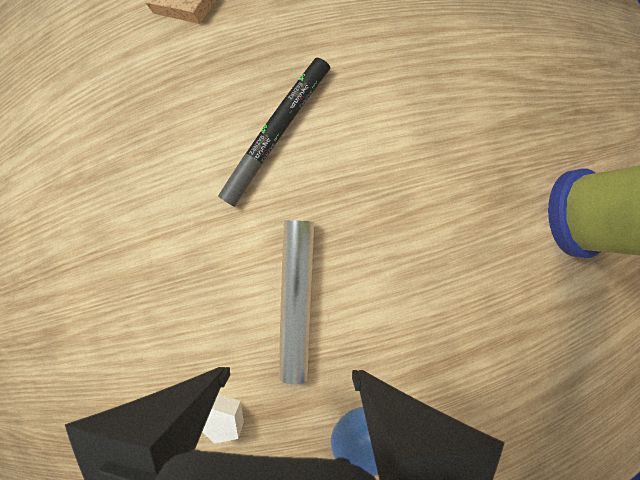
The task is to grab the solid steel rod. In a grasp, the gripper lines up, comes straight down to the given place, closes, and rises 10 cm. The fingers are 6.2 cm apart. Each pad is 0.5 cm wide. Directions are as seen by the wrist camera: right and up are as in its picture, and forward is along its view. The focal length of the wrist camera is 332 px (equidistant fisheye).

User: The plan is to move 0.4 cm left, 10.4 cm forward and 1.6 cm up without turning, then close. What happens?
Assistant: It's held firmly, and lifts cleanly.

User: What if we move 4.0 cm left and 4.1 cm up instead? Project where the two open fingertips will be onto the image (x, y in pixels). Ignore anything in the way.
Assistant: (154, 291) and (270, 296)

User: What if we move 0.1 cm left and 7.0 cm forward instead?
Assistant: (254, 334) and (342, 335)

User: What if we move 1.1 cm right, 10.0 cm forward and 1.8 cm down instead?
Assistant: (277, 346) and (353, 346)

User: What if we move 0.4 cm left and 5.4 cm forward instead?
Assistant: (244, 340) and (338, 342)

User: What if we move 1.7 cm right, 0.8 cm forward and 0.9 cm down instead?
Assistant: (266, 382) and (381, 382)

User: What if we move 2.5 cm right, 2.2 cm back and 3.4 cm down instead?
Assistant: (275, 453) and (404, 449)

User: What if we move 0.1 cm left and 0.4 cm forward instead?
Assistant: (230, 367) and (348, 370)

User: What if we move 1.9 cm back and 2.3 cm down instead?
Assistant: (224, 427) and (354, 430)
